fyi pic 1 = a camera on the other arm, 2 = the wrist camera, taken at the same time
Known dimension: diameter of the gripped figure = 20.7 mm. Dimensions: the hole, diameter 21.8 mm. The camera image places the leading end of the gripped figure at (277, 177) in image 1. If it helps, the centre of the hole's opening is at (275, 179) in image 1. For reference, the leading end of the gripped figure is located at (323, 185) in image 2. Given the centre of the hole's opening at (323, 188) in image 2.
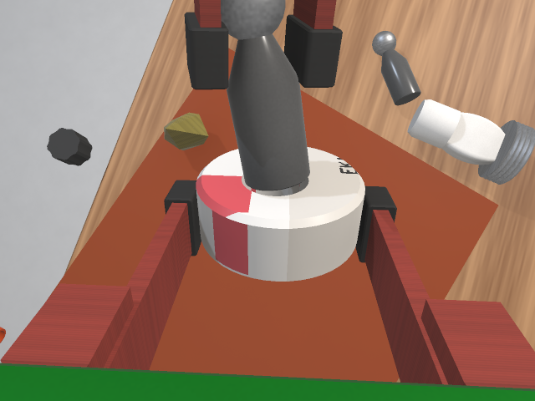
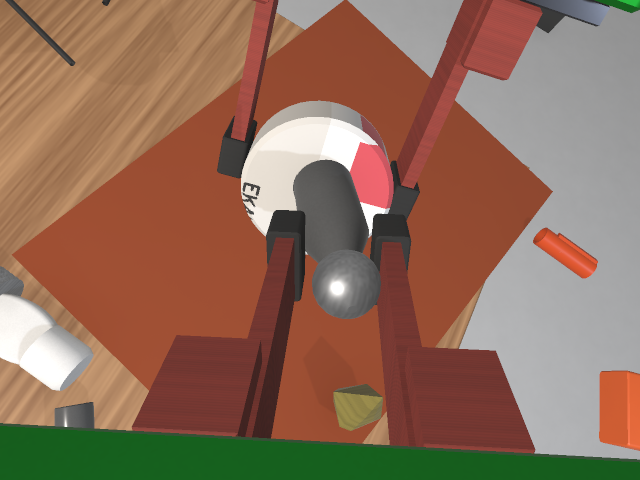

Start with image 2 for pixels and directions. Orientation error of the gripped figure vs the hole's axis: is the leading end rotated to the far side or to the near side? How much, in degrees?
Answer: 7° to the near side
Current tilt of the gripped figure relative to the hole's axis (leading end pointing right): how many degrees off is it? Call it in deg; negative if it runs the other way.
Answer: -8
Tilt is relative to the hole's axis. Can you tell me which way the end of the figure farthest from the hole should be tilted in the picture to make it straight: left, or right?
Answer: Left
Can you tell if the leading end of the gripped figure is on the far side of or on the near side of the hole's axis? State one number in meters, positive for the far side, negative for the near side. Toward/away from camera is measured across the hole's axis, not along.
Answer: -0.002
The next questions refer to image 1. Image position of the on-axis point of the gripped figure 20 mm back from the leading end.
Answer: (267, 114)
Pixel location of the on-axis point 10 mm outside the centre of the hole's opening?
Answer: (275, 150)
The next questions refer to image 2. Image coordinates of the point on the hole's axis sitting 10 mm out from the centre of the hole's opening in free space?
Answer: (322, 201)
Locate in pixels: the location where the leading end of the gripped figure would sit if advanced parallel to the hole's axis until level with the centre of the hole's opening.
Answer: (323, 182)
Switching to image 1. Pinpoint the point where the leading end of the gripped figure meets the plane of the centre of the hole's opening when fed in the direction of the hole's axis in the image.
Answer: (277, 182)
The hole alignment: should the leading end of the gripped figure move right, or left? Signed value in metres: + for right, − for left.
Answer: -0.001
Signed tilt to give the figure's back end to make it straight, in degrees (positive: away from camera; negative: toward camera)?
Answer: -5°
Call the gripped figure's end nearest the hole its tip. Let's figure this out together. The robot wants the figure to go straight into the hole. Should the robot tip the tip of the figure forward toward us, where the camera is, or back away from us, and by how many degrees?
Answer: Back away from us, 5 degrees.
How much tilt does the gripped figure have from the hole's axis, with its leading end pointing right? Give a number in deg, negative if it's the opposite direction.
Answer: 10
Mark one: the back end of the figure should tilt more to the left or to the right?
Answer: right
